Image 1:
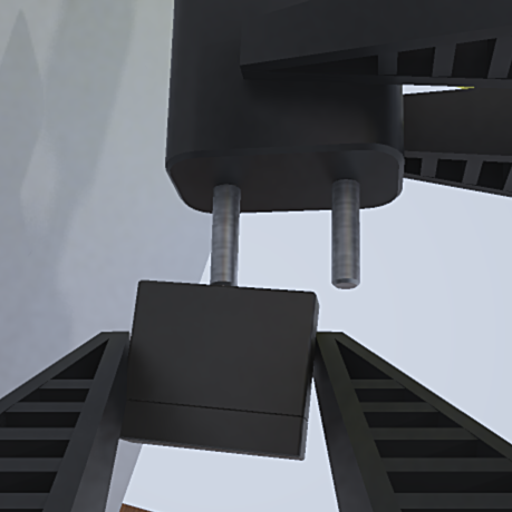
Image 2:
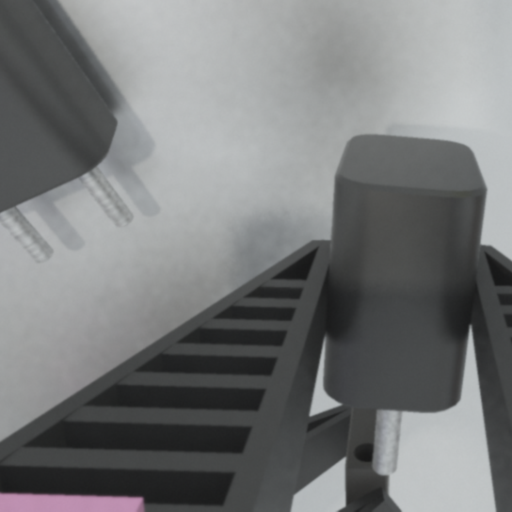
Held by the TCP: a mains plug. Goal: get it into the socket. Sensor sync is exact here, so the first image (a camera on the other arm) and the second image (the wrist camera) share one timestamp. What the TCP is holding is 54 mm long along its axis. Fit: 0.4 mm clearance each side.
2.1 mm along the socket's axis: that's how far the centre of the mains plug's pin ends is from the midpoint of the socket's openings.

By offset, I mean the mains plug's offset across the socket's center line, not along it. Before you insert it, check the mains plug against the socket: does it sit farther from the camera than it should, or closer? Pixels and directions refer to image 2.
Closer

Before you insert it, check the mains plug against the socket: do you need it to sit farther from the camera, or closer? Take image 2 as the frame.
Farther

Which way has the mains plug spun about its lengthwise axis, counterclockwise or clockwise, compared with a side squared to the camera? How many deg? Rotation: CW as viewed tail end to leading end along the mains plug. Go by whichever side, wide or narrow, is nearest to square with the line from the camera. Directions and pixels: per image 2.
counterclockwise, 1.5°

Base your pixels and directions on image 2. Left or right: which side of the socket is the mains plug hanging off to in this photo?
right

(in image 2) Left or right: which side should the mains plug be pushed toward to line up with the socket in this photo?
left

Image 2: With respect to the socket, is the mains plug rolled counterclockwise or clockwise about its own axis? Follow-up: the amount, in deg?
0.0°

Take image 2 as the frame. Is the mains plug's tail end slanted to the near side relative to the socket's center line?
no

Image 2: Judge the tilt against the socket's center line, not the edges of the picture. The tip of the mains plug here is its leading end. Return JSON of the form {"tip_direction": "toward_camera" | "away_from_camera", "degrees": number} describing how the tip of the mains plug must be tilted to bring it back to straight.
{"tip_direction": "away_from_camera", "degrees": 5.1}
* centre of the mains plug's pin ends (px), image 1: (283, 287)
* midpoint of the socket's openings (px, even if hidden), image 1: (229, 291)
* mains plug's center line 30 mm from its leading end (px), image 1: (286, 113)
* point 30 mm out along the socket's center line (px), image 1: (251, 109)
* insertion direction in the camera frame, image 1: [-0.11, 0.98, -0.19]
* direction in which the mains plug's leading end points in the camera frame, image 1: [-0.03, 0.96, -0.26]
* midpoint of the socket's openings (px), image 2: (370, 420)
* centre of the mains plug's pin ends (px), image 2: (385, 437)
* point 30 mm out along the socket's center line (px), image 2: (370, 287)
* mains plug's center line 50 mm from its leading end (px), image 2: (408, 183)
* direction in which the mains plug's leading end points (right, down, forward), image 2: [-0.08, 0.94, 0.32]
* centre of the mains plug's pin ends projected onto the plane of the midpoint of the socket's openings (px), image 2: (385, 446)
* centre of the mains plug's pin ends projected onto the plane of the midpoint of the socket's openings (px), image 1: (282, 300)

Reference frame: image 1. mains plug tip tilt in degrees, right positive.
4.6

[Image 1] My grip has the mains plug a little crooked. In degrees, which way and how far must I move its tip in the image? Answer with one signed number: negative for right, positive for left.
4.6°
